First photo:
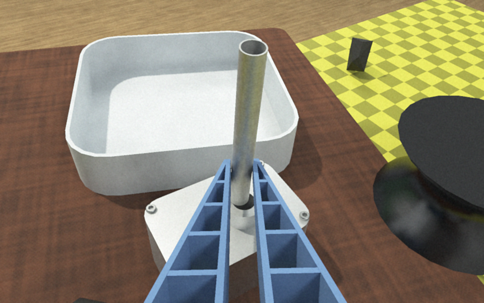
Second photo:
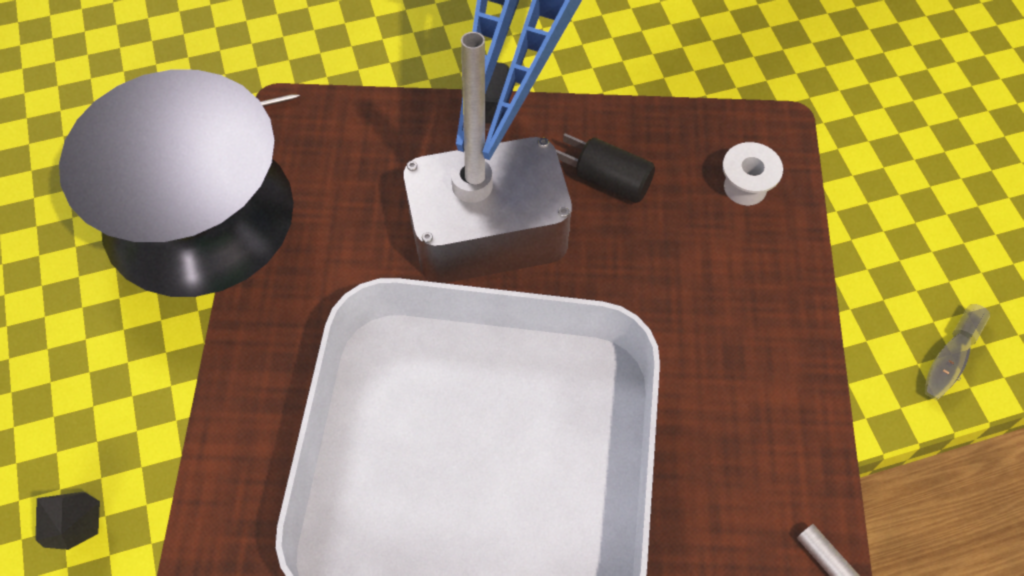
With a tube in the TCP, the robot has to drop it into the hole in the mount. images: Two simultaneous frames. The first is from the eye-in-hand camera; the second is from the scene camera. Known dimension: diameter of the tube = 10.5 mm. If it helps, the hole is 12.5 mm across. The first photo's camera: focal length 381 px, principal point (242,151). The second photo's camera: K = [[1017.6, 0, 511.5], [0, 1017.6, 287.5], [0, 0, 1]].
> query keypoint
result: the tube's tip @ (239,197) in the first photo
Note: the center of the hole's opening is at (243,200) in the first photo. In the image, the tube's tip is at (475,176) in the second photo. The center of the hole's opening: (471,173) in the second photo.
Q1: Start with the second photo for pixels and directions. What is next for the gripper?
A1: Tilt the tube's rear end 5 degrees toward the camera, pivoting on its leading end. Move the tube 1.8 mm left and 2.5 mm away from the camera. Then guide it straight in.
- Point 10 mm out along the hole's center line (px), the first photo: (244,188)
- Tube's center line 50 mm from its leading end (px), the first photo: (245,133)
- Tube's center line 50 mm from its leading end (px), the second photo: (474,109)
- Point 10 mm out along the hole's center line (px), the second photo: (470,162)
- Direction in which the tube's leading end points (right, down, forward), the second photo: [-0.02, 0.55, 0.84]
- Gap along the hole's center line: 0.9 mm
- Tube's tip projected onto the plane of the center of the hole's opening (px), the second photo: (475,177)
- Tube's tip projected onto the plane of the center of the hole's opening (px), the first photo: (239,198)
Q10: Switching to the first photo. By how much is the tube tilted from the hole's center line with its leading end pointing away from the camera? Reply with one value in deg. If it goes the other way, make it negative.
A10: 5
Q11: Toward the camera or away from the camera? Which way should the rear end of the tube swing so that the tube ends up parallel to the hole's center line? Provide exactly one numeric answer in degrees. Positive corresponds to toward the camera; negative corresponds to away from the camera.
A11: -5
